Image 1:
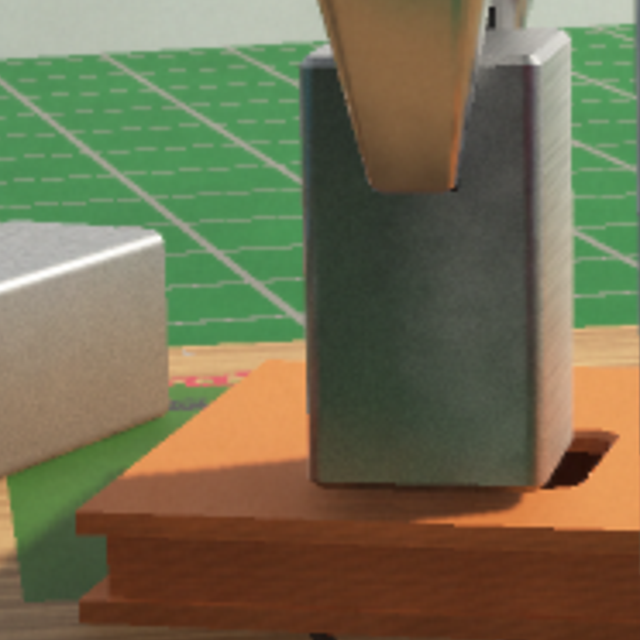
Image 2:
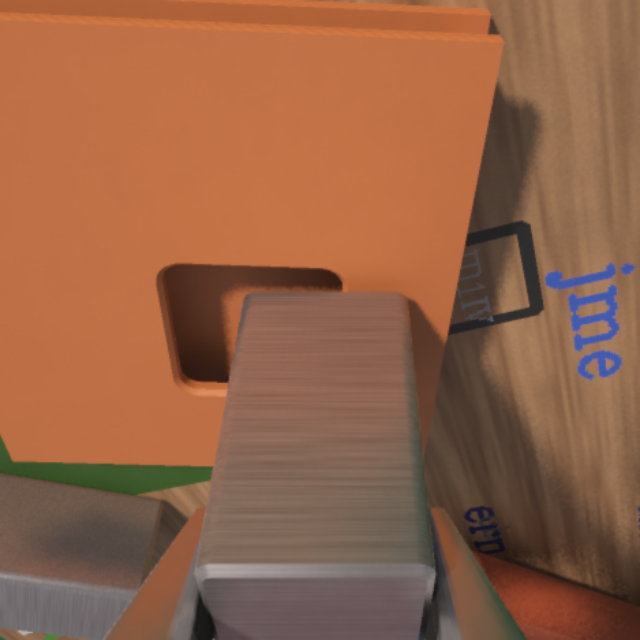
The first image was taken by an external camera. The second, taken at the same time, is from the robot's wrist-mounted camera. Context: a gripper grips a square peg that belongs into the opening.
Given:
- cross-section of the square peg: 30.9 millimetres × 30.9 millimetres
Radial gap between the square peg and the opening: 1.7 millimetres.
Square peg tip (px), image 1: (443, 466)
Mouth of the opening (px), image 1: (469, 455)
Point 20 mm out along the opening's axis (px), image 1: (467, 310)
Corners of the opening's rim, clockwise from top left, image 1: (316, 480), (374, 424), (616, 431), (573, 488)
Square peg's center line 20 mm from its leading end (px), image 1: (441, 317)
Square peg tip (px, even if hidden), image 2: (327, 347)
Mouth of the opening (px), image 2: (255, 337)
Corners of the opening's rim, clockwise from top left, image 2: (158, 266), (343, 273), (337, 396), (180, 392)
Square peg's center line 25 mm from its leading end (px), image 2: (323, 448)
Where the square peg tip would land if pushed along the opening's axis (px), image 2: (327, 341)
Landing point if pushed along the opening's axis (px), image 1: (443, 479)
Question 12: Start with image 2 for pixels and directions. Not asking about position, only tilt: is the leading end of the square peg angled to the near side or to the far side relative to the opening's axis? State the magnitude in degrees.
0.0°
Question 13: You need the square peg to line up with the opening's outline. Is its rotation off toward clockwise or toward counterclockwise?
It's off toward counterclockwise.
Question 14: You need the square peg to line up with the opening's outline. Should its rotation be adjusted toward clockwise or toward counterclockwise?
It should be adjusted toward clockwise.
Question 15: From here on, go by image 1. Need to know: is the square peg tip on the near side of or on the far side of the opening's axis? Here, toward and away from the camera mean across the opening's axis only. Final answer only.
Near side
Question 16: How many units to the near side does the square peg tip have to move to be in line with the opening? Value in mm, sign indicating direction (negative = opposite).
-14.1
